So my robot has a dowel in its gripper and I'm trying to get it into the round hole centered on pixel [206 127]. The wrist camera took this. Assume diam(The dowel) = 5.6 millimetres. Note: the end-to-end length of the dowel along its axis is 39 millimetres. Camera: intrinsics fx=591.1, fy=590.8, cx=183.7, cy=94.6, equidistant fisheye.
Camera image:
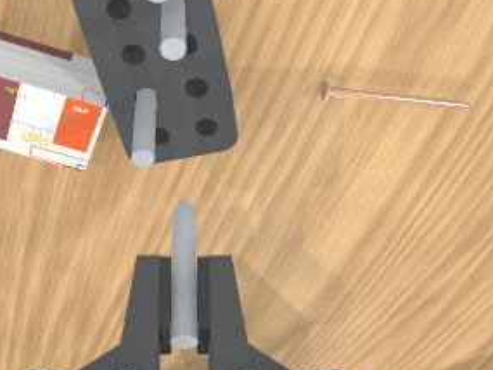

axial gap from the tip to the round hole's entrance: 30.9 mm
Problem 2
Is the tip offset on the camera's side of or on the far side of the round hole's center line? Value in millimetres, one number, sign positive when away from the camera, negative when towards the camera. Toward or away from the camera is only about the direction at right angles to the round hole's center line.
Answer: -0.4
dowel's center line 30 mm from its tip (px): (184, 305)
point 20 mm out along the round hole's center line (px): (209, 174)
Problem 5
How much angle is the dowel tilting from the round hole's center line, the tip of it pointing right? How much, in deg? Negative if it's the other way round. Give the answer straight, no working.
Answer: 1
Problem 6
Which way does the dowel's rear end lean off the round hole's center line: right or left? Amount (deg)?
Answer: left, 1°
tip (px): (184, 205)
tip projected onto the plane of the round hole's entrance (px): (182, 127)
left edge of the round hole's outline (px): (195, 128)
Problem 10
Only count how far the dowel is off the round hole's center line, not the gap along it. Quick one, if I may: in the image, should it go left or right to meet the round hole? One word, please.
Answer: right
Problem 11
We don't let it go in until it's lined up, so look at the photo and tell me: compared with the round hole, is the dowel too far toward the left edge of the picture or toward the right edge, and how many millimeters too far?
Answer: Toward the left edge, 6.9 mm
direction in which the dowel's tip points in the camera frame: [0.00, -0.58, 0.82]
